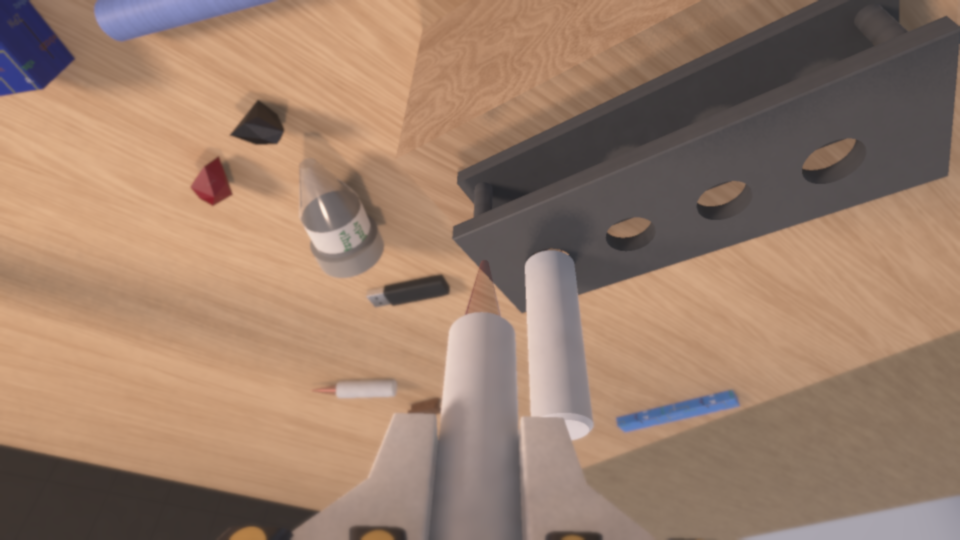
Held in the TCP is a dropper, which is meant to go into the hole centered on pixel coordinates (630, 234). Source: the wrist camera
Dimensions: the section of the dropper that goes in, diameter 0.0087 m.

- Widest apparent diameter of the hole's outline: 51 px
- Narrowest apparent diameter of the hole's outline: 33 px
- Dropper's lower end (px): (484, 262)
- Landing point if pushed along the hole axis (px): (485, 223)
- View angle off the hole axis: 48 degrees
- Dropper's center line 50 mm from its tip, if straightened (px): (478, 491)
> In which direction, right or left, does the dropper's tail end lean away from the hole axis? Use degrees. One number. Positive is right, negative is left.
2
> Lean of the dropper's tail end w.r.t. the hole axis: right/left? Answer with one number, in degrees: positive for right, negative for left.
2
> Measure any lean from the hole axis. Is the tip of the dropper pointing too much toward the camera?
No
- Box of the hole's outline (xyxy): [605, 217, 655, 251]
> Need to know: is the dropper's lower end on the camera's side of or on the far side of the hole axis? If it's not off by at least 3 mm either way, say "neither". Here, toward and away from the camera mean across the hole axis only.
Camera's side
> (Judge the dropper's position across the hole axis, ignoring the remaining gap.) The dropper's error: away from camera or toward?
Toward the camera.
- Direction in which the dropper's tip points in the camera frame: [0.03, -0.64, 0.77]
